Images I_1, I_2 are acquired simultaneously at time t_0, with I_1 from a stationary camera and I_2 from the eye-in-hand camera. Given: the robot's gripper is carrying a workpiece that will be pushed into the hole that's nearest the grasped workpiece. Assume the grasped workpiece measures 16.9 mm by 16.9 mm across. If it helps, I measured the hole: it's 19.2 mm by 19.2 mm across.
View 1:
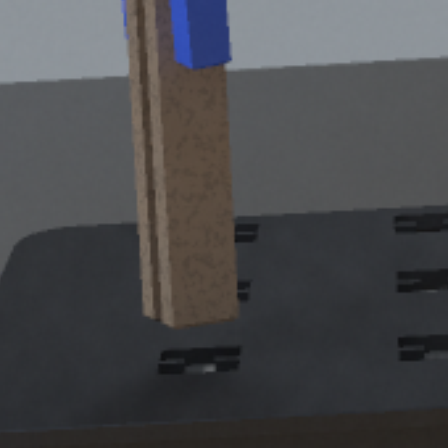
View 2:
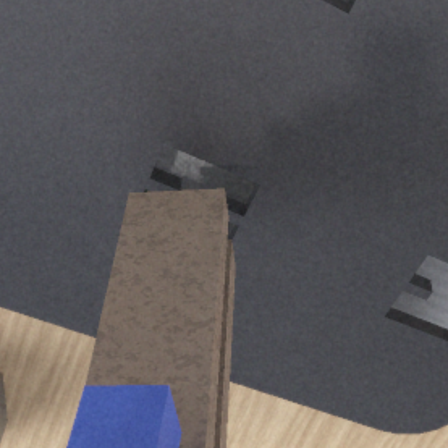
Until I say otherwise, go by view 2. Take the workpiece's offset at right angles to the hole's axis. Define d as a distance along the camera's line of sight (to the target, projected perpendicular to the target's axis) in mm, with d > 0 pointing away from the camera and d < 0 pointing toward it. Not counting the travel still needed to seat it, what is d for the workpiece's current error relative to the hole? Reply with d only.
-0.9
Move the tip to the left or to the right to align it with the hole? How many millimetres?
1.1 mm right
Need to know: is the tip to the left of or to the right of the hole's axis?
left
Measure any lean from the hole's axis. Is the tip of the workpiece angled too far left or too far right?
Too far left
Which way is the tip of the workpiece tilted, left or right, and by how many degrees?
Left, 1.8 degrees
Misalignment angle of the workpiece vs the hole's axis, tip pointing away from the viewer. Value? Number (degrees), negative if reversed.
4.3
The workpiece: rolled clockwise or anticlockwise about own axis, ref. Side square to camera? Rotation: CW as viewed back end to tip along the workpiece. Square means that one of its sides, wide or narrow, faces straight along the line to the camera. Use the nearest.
anticlockwise
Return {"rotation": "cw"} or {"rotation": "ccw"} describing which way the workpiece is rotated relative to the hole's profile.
{"rotation": "ccw"}
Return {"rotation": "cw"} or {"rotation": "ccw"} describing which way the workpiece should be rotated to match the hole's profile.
{"rotation": "cw"}
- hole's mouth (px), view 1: [199, 360]
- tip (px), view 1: [191, 319]
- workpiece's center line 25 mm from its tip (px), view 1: [185, 215]
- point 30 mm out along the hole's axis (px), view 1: [189, 237]
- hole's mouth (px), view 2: [195, 202]
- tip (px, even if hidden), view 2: [184, 227]
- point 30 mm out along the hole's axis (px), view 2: [177, 303]
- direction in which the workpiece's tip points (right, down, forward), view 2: [-0.11, -0.67, 0.74]
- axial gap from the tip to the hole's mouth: 9.9 mm
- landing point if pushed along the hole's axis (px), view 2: [190, 197]
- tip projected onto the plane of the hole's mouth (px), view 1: [194, 359]
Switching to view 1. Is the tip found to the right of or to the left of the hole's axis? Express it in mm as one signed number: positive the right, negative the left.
-1.2
